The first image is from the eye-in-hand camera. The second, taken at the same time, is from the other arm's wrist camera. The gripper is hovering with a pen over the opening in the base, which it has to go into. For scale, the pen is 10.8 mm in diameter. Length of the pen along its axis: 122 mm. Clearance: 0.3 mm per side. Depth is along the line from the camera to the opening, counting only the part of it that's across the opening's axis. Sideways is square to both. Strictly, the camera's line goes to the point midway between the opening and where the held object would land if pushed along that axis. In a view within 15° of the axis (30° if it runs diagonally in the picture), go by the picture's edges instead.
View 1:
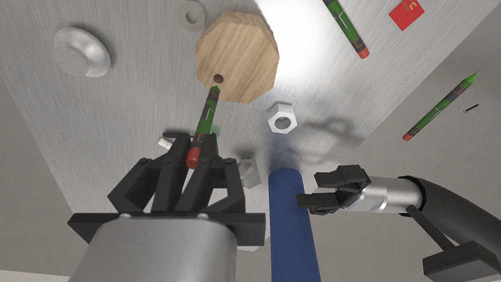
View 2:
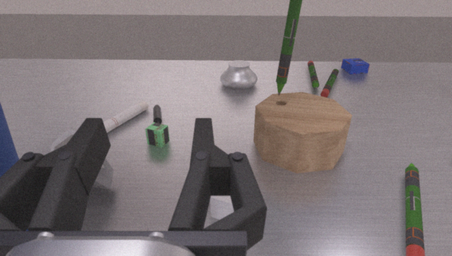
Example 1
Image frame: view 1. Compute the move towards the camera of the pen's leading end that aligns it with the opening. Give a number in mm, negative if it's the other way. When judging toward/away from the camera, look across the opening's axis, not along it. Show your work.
View 1: leading end at (216, 85), opening at (218, 79)
View 2: leading end at (278, 95), opening at (280, 102)
Let g be the gap along the axis, d the offset away from view 1's camera, and s the offset to the right in view 1
s ≈ -0.1 mm
In view 1 it looks 6.5 mm out along the axis: 0.48 g + 0.87 d = 6.5
In view 2 it looks 7.2 mm out along the axis: 0.91 g - 0.07 d - 0.41 s = 7.2
Solving: g = 8.1 mm, d = 3.0 mm
Answer: 3.0
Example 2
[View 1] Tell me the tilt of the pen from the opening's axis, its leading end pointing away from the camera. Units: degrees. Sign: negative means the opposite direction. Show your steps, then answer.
If it were straight, the pen would be seen about 30° from end-on
It's seen about 26° from end-on
Its tail end leans 30 - 26 = 4° towards the camera, so its leading end points away from the camera
Answer: 4
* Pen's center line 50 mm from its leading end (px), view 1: (209, 108)
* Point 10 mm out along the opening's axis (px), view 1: (217, 83)
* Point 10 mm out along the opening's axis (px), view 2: (281, 93)
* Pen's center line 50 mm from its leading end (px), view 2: (287, 46)
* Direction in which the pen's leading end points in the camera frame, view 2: [-0.08, 0.87, 0.49]
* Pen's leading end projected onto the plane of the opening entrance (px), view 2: (278, 102)
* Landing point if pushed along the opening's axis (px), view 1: (217, 81)
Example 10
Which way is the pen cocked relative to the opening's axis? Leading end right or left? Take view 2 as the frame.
Left
